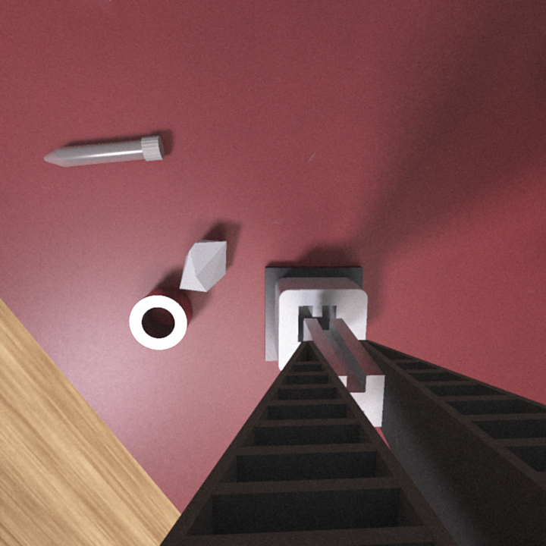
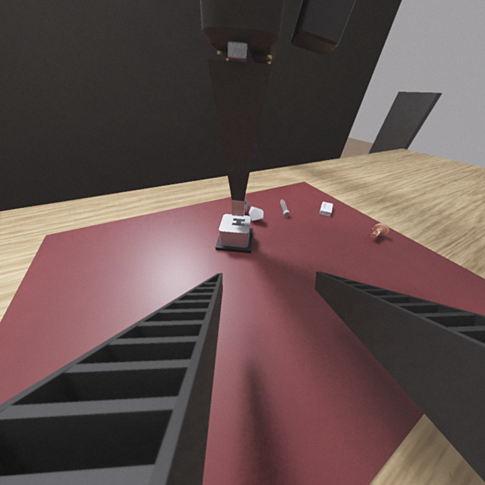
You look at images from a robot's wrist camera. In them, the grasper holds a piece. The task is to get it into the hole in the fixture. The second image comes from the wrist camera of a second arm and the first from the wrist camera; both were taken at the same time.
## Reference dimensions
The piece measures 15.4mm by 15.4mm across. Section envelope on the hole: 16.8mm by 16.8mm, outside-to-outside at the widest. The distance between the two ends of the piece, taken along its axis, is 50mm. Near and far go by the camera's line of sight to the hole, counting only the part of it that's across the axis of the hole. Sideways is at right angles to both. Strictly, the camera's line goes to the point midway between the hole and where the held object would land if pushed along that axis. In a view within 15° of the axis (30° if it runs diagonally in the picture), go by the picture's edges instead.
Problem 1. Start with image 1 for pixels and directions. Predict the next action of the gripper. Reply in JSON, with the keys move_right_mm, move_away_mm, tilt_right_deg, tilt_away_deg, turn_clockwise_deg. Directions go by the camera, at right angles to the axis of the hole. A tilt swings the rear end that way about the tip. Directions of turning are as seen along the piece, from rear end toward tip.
{"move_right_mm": 0.4, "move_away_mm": -0.3, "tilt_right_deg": 0, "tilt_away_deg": 0, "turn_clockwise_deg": 0}
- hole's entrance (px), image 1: (317, 324)
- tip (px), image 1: (322, 336)
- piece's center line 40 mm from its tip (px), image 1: (346, 384)
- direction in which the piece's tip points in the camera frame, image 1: [-0.05, -0.19, 0.98]
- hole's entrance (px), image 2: (238, 222)
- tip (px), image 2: (238, 212)
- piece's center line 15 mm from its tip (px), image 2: (238, 202)
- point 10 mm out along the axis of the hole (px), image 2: (238, 215)
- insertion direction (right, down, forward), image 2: [-0.03, 0.74, 0.67]
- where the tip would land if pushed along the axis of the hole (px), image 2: (238, 221)
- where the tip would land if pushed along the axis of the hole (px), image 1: (316, 325)
